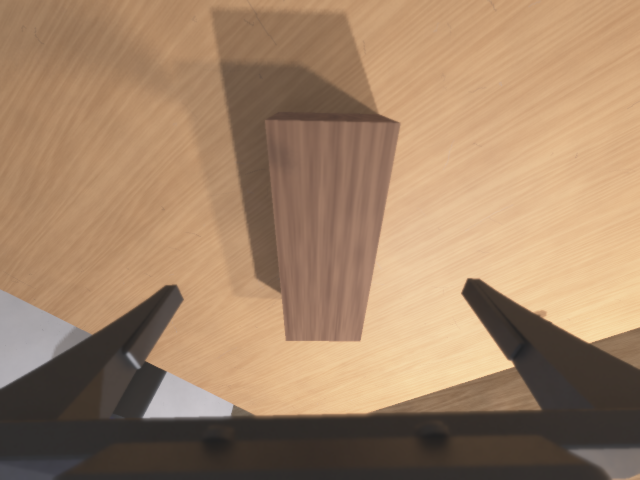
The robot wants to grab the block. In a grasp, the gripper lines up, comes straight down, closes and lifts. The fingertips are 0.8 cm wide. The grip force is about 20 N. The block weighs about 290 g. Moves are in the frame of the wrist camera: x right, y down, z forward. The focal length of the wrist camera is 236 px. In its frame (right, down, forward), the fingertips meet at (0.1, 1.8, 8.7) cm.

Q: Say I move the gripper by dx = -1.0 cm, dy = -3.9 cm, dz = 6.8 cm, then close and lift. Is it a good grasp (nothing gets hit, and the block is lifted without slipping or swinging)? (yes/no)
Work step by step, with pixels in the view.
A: Open fingertips: (226, 209) and (385, 205)
Their height above the table: 2.5 cm
Way in: clear.
The fingers overlap it by 2.0 cm from their tips.
Width at the pads: 6.3 cm
Once gripped, the pads press on it head-on.
Weight: about 290 g
Center of mass: (325, 243), 3.1 cm horizontally from the middle of where it's gripped
The pads can hold that.
Answer: yes

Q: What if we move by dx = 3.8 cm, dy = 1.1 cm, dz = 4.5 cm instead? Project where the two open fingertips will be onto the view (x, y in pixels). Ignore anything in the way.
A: (295, 293) and (482, 289)

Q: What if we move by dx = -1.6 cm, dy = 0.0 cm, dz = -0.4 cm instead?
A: (130, 294) and (425, 288)

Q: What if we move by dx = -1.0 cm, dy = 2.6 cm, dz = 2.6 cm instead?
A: (191, 334) and (408, 329)

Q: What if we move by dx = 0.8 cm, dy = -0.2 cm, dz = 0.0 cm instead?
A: (201, 284) and (484, 278)

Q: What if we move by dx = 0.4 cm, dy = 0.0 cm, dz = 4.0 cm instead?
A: (232, 275) and (425, 271)

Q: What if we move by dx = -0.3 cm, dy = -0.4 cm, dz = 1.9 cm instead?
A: (199, 274) and (431, 269)

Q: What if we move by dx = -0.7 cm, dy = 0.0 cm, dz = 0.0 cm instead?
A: (162, 291) and (445, 285)

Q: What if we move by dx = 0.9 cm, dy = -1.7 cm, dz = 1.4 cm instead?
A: (221, 245) and (465, 240)
